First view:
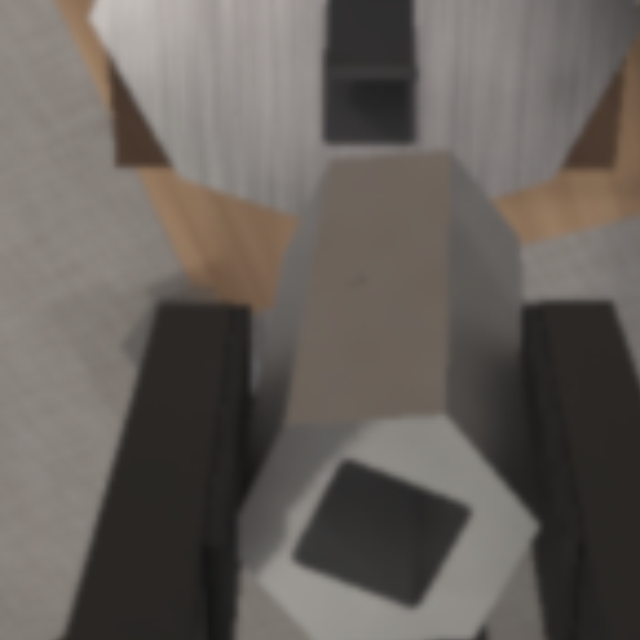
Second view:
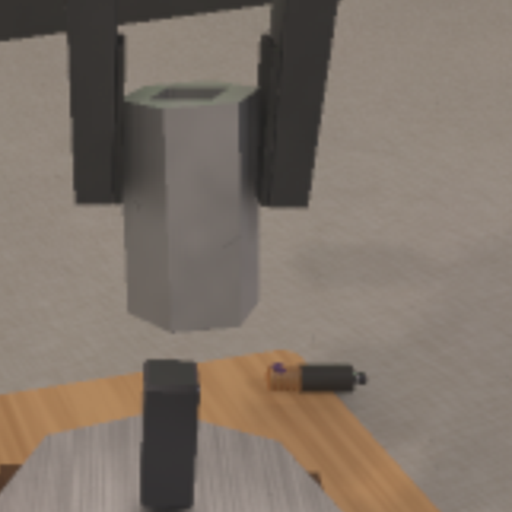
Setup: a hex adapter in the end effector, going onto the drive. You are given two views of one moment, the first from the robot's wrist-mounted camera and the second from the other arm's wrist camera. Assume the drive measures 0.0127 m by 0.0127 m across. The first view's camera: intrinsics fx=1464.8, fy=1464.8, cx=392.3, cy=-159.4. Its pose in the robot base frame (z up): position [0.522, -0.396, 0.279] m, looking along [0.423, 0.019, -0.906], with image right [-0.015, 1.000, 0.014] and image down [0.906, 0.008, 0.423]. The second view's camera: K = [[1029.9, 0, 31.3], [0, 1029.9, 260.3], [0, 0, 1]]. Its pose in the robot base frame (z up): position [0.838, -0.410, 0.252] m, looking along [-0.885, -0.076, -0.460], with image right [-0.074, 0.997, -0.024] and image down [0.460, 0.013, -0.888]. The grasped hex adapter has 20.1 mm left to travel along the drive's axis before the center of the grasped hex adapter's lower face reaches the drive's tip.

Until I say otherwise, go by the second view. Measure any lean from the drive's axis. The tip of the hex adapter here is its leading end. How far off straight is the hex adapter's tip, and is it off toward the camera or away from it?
7.1°, toward the camera

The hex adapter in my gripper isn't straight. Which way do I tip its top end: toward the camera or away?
Toward the camera.

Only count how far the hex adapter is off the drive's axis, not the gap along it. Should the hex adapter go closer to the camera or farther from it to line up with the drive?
Farther

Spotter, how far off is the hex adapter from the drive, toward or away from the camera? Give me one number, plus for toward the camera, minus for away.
+4.8 mm

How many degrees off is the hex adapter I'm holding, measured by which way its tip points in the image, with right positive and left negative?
4.1°

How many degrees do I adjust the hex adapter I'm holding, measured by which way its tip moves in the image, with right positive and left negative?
-4.1°

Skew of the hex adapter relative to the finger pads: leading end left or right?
Right

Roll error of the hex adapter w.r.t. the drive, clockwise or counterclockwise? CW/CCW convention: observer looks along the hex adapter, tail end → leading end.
Clockwise

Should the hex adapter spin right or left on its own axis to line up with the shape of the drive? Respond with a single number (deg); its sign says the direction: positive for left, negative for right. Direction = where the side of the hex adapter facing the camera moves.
-22.6

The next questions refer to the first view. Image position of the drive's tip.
[369, 111]

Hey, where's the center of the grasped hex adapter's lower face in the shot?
[401, 244]

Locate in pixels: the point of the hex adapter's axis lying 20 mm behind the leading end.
[393, 348]

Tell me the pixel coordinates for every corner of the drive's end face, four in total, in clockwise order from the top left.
[329, 77], [410, 78], [409, 144], [330, 144]

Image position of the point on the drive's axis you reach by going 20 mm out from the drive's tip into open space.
[369, 209]

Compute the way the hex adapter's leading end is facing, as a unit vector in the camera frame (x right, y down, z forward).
[0.05, -0.30, 0.95]

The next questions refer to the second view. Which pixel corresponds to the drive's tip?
[171, 371]

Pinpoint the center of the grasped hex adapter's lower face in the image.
[193, 308]

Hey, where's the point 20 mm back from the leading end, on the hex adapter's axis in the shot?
[191, 220]

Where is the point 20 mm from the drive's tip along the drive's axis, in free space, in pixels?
[174, 296]

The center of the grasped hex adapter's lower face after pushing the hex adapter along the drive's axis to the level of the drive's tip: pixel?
[189, 384]

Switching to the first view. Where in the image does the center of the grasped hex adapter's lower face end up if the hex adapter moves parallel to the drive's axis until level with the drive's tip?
[398, 143]

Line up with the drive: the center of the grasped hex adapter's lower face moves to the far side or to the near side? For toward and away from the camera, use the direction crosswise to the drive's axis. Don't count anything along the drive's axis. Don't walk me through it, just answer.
Near side
